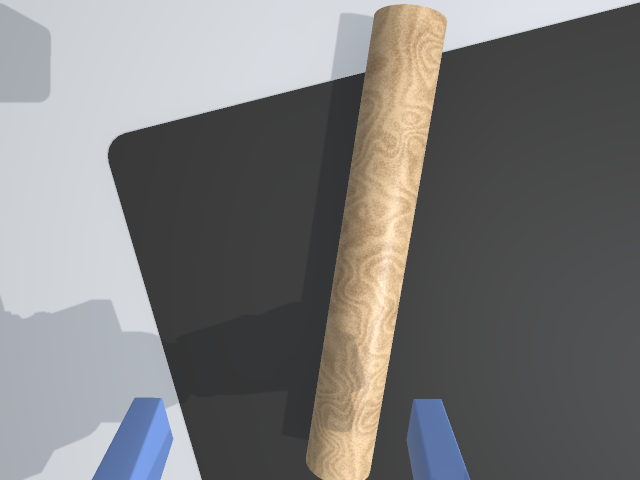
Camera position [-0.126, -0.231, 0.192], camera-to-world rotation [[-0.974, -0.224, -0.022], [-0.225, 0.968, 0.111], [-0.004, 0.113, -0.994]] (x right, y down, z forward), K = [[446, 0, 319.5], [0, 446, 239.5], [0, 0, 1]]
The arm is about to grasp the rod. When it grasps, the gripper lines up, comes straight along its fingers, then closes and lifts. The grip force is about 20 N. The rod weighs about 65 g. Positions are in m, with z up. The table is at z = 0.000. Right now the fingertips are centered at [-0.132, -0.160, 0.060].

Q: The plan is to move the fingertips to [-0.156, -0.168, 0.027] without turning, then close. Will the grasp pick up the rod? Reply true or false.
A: false

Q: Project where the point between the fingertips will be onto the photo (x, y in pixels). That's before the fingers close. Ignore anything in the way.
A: [360, 369]
